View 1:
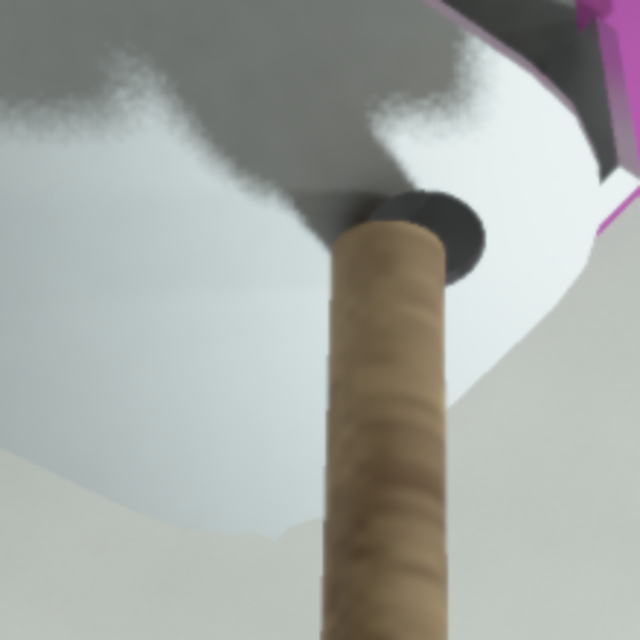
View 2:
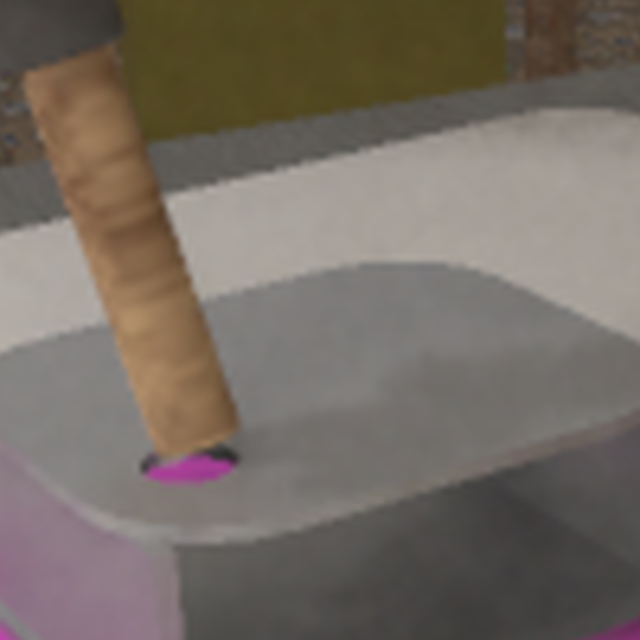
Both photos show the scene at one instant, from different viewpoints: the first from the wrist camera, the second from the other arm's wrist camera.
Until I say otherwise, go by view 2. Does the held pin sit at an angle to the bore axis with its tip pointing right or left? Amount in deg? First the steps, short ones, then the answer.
Tip at (198, 438)
50 mm back along its center line: (58, 42)
If it were straight, that would be at (166, 31)
The difference has a component of 109.4 px left
At about 8.79 px/mm, that's 109.4 / 8.79 = 12.4 mm
Its back end leans asin(12.4 / 50) = 14° that way, so its tip points right
Final answer: 14° right
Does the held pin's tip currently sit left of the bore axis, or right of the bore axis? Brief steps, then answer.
Tip at (198, 438), bore at (189, 462)
Gap along the axis ≈ 1.7 mm
Pushed straight in, it lands at (199, 451)
Its miss has a component of 11.0 px right
Scale that way ≈ 8.18 px/mm
Offset = 11.0 / 8.18 = 1.3 mm
Final answer: right
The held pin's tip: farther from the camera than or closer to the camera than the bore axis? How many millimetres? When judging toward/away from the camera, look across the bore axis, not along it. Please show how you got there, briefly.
View 2: tip at (198, 438), bore at (189, 462)
View 1: tip at (387, 255), bore at (423, 241)
Let g be the gap along the axis, d the offset away from view 2's camera, and s the offset to the right in view 2
s ≈ 1.3 mm
In view 2 it looks 2.9 mm out along the axis: 0.91 g + 0.4 d = 2.9
In view 1 it looks -3.6 mm across the axis (right is positive): -0.9 d - 0.43 s = -3.6
Solving: g = 1.7 mm, d = 3.4 mm
Final answer: 3.4 mm farther
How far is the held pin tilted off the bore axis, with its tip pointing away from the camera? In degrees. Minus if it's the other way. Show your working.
If it were straight, the held pin would be seen about 67° from end-on
It's seen about 75° from end-on
Its back end leans 75 - 67 = 8° farther from the camera, so its tip points closer to the camera
Final answer: -8
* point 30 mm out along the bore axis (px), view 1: (427, 456)
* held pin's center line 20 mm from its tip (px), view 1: (385, 433)
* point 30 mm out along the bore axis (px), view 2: (170, 226)
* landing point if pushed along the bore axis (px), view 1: (387, 244)
